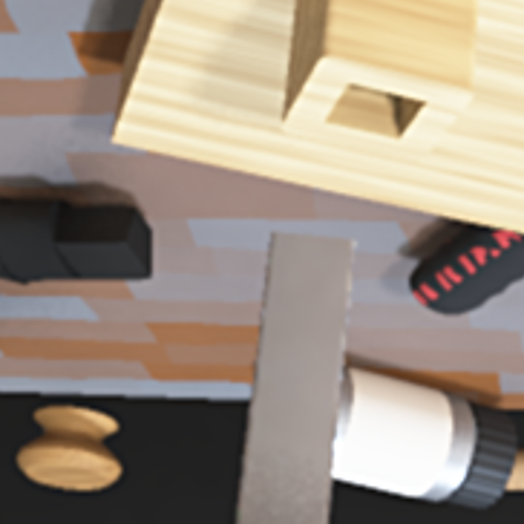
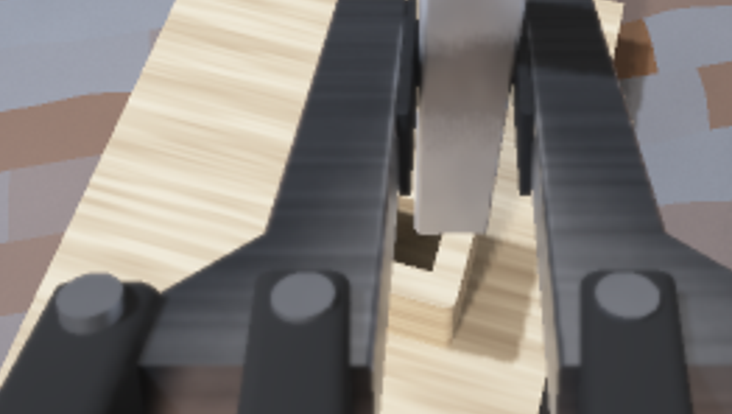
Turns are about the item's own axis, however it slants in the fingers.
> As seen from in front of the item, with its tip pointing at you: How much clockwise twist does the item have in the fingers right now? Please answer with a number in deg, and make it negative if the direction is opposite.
1

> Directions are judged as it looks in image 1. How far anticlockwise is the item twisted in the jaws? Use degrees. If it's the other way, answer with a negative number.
1
